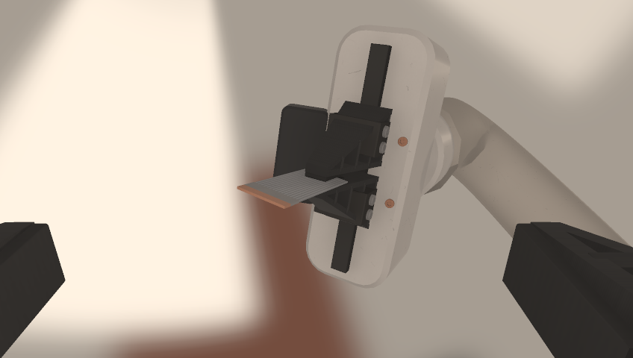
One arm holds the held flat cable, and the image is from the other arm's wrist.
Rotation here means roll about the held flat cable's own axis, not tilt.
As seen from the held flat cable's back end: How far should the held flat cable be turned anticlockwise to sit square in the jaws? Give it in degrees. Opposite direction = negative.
-5

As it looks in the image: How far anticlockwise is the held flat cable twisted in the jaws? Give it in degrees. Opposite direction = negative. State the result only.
-5
